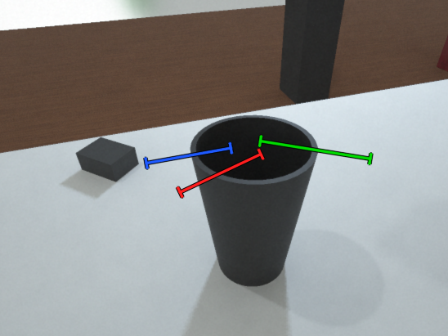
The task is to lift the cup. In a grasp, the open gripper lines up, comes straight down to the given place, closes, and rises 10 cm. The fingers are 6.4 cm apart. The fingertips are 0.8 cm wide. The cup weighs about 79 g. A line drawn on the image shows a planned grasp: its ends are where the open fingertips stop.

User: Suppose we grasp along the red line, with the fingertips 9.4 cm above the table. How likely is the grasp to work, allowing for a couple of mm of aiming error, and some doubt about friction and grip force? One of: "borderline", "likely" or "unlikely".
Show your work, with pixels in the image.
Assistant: Open fingertips: [180, 192] and [260, 154]
Way in: clear.
The fingers overlap it by 1.7 cm from their tips.
Width at the pads: 0.8 cm
Once gripped, the pads press on it about 5° from head-on.
Weight: about 79 g
Center of mass: [252, 211], 3.7 cm horizontally from the middle of where it's gripped
The pads can hold that.
Answer: likely
